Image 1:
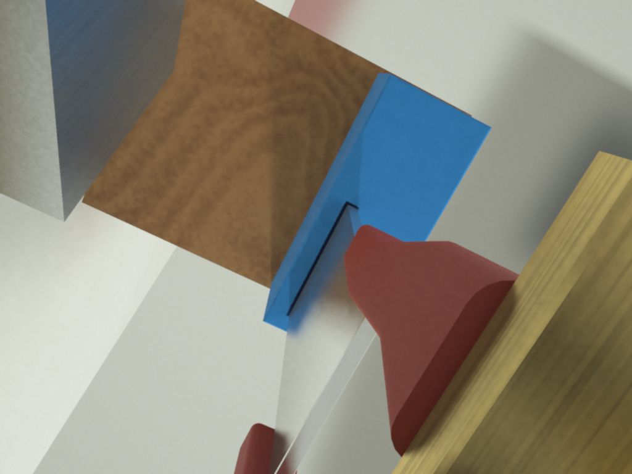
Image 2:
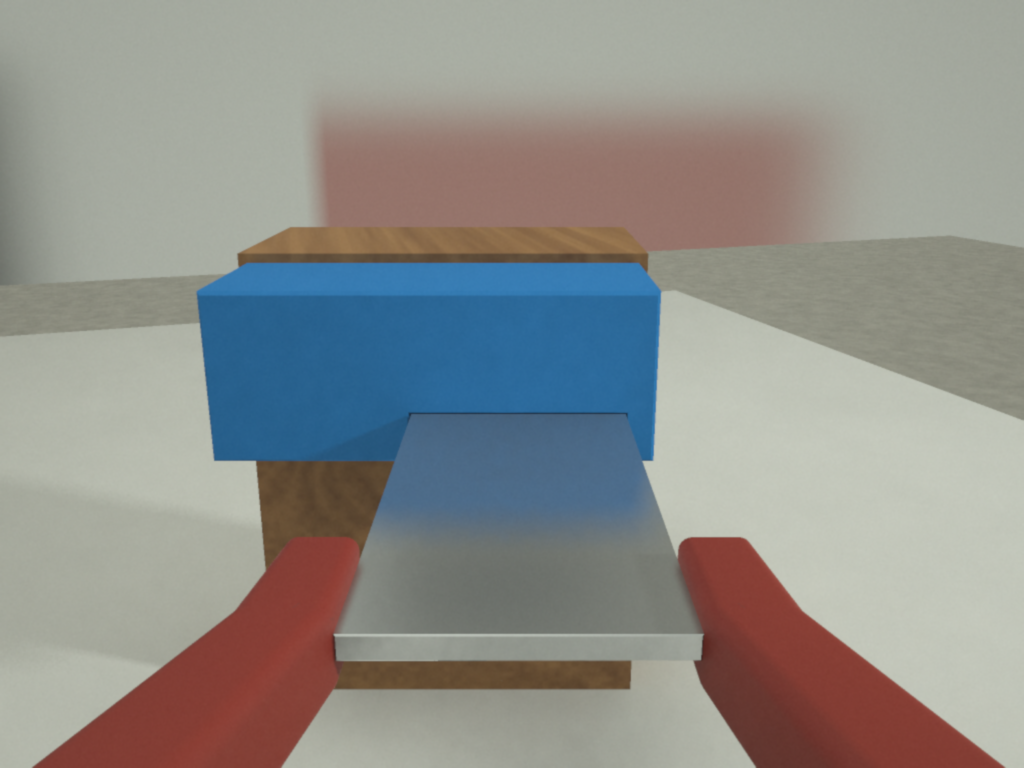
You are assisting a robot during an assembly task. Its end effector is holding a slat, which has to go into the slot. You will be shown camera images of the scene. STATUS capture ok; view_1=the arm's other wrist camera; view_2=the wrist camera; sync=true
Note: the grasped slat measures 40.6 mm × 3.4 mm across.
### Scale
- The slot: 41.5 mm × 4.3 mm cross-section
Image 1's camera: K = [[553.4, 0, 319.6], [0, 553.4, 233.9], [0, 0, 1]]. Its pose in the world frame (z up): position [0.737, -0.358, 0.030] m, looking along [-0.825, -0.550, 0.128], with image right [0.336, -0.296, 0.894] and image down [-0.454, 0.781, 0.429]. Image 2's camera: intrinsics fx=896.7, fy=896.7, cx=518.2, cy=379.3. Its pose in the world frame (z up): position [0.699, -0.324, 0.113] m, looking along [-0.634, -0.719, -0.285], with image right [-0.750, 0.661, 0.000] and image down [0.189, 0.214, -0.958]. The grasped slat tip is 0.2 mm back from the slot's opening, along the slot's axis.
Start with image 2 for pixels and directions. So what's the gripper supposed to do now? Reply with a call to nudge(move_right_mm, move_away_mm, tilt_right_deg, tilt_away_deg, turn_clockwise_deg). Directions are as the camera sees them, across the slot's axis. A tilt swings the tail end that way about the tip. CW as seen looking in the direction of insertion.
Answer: nudge(-0.2, 0.4, 0, 0, 0)
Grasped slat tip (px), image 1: (322, 264)
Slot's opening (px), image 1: (321, 262)
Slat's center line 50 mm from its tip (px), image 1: (323, 339)
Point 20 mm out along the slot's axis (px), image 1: (321, 287)
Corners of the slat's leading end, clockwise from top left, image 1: (347, 204), (357, 209), (298, 320), (289, 315)
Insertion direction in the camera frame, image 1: [0.00, -0.29, 0.96]
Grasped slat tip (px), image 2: (518, 422)
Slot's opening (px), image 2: (517, 423)
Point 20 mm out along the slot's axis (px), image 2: (517, 463)
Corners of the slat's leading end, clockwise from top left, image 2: (411, 413), (625, 413), (625, 430), (412, 430)
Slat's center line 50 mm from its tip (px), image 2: (518, 543)
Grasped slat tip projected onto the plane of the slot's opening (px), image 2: (518, 421)
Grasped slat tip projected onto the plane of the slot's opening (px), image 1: (322, 263)
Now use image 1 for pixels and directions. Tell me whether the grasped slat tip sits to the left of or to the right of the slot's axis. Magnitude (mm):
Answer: Right, 0.3 mm
